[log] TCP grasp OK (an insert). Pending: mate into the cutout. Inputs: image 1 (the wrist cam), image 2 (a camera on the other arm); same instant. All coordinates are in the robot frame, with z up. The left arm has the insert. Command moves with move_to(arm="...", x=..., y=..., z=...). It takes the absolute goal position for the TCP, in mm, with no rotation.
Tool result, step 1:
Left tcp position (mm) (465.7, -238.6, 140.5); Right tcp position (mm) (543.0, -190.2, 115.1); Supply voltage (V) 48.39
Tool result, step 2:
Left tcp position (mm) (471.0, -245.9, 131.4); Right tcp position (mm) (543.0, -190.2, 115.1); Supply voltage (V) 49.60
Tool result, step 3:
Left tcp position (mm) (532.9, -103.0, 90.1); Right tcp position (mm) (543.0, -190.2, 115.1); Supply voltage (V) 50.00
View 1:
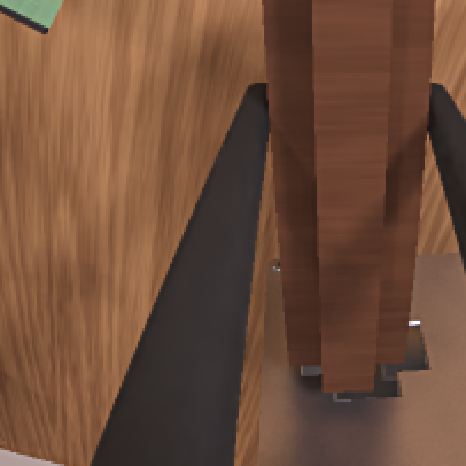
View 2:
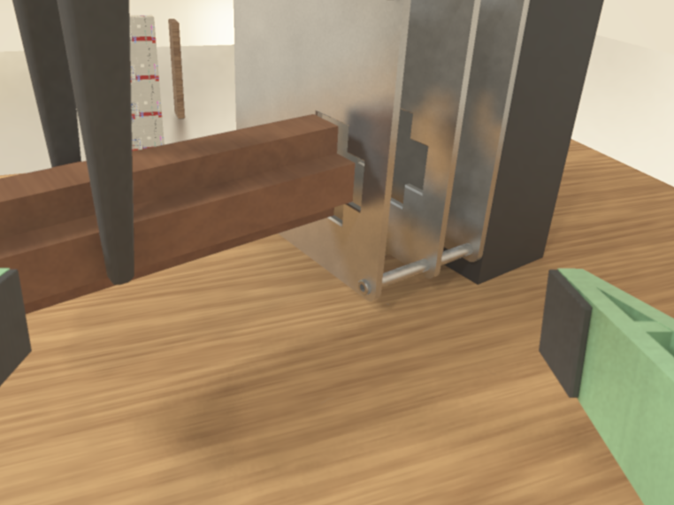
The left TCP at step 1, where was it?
(465.7, -238.6, 140.5)
